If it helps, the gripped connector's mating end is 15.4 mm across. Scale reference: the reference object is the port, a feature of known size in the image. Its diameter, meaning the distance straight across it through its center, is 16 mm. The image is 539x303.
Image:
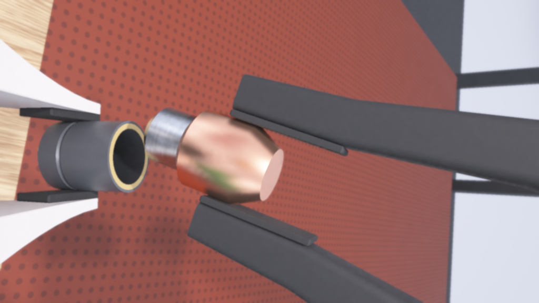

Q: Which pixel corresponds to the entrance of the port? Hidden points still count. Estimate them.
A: (129, 156)
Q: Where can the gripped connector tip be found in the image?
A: (155, 131)
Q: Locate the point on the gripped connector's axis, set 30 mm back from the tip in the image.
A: (253, 168)
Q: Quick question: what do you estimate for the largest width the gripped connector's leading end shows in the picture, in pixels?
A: 39 px
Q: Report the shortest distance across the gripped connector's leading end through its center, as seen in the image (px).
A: 20 px
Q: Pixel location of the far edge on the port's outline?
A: (145, 156)
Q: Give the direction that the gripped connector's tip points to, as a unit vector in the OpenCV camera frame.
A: [-0.90, -0.32, 0.29]
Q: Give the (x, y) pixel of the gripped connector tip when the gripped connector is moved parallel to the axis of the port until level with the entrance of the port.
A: (127, 131)
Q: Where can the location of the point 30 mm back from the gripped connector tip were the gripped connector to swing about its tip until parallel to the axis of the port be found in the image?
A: (259, 131)
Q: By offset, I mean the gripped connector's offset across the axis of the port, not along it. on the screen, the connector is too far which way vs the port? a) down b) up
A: b
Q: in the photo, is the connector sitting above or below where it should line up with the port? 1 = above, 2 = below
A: 1
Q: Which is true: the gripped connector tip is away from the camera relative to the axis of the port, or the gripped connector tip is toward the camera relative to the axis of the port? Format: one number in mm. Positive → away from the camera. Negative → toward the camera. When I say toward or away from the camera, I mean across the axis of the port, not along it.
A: -1.3
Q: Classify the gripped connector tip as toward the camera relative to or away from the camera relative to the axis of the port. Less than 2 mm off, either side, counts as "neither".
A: neither
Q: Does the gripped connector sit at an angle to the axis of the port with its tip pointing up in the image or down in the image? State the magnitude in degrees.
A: Up, 18°
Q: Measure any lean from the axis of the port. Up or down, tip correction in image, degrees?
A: Down 18°
